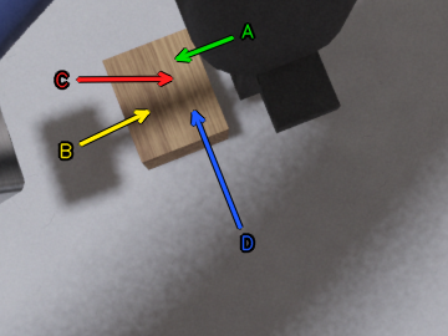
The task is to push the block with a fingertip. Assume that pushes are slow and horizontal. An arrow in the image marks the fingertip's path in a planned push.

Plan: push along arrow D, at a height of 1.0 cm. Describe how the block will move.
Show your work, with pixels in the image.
The push goes from (240, 227) to (194, 112).
In the image, it goes mostly up.
The center of mass is at (167, 101).
The push's line passes right of the center of mass.
Pushing up, right of the center of mass, turns it counterclockwise.
Answer: It slides, and turns counterclockwise by about 10° (seen from above).
